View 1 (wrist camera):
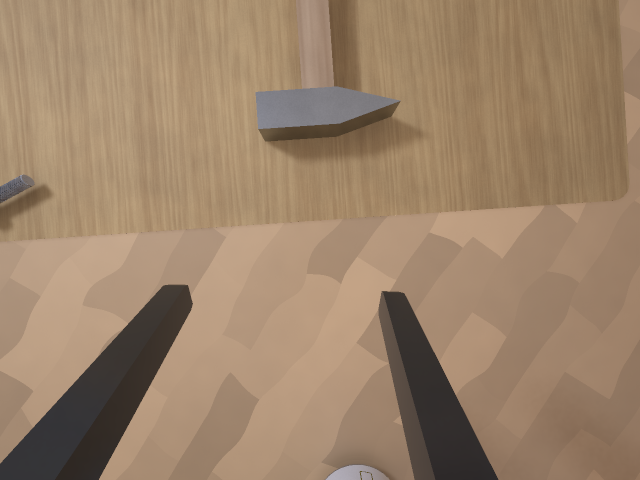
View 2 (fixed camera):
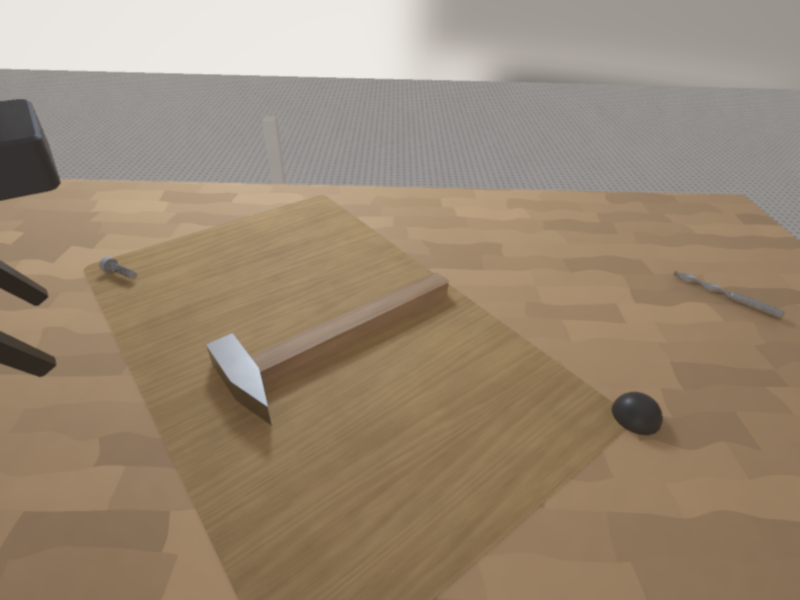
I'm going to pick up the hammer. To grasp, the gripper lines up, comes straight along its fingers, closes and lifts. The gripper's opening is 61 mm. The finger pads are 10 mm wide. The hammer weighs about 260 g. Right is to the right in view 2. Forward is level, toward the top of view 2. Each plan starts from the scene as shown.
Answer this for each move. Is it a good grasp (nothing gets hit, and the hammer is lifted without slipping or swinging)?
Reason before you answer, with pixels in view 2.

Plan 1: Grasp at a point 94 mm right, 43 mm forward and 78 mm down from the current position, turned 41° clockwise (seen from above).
Open fingertips: (236, 404) and (267, 344)
Their height above the table: 15 mm
Way in: clear.
The fingers overlap it by 10 mm from their tips.
They meet a corner or a slope.
That's too steep for friction to hold.
Answer: No

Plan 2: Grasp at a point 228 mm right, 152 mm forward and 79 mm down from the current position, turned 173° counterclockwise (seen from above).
Open fingertips: (412, 270) and (443, 307)
Their height above the table: 14 mm
Way in: clear.
The fingers overlap it by 5 mm from their tips.
Width at the pads: 21 mm
Once gripped, the pads press on it about 10° from head-on.
Weight: about 260 g
Center of mass: (257, 366)
That's more twist than the pads can resist.
Answer: No
